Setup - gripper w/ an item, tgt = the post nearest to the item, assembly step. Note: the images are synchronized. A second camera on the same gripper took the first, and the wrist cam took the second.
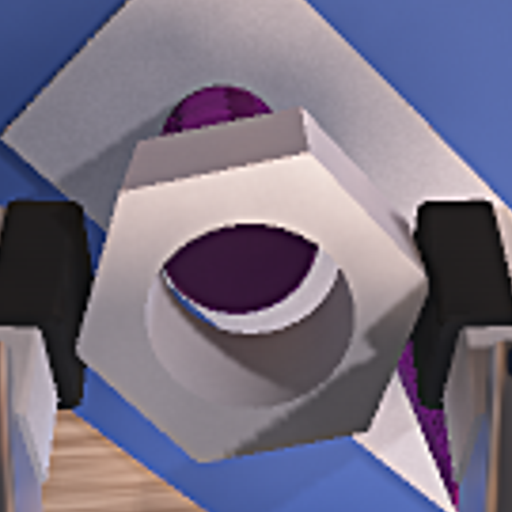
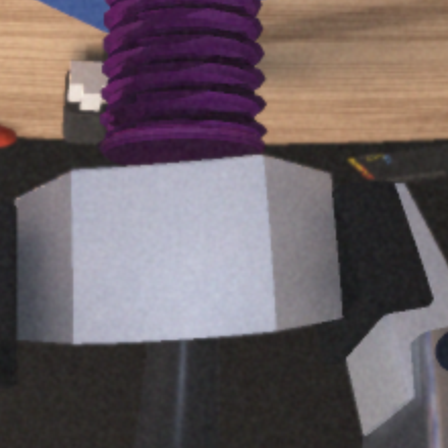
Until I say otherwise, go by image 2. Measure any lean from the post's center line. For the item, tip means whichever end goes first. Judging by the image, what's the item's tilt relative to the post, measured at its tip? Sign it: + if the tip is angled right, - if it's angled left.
-4.4°
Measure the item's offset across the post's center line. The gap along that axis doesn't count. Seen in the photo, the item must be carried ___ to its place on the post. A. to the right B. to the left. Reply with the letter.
A
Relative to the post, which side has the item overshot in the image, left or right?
Left
